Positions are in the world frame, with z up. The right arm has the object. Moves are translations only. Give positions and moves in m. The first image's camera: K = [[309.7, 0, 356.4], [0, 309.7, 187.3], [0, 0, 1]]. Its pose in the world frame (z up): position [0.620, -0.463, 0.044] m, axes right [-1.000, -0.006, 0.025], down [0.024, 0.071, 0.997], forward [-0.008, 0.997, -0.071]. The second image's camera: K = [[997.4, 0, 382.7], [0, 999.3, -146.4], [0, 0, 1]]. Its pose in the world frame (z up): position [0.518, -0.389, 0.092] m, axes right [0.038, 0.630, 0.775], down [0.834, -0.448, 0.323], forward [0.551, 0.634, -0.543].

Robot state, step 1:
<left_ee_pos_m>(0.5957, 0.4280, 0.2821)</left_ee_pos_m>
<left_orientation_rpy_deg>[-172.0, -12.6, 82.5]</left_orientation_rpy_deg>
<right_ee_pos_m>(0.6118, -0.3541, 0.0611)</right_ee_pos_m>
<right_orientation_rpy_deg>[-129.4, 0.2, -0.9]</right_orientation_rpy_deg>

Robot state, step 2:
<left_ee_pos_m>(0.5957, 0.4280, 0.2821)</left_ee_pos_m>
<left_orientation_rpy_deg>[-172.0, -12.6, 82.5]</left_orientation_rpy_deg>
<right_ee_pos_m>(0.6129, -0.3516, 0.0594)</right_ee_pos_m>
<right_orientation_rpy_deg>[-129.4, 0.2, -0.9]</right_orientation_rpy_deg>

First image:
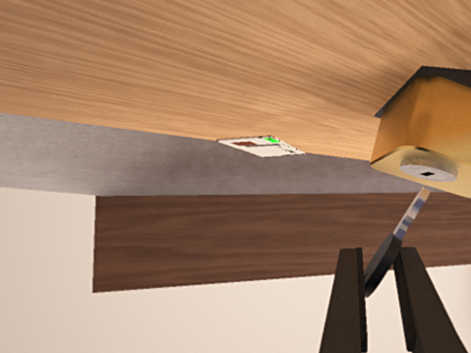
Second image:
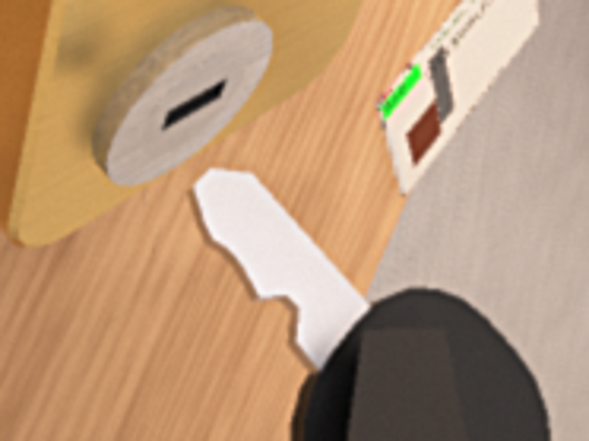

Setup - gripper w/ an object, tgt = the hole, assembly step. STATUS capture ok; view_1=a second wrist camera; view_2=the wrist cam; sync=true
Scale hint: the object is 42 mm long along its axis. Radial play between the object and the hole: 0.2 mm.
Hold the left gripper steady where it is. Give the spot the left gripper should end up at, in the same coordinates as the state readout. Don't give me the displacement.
(0.5957, 0.4280, 0.2821)
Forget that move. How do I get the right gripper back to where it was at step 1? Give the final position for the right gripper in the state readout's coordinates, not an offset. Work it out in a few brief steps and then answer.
Now at (0.6129, -0.3516, 0.0594)
Move by (-0.0011, -0.0025, 0.0017)
x: 0.6129 - 0.0011 = 0.6118
y: -0.3516 - 0.0025 = -0.3541
z: 0.0594 + 0.0017 = 0.0611
Final answer: (0.6118, -0.3541, 0.0611)
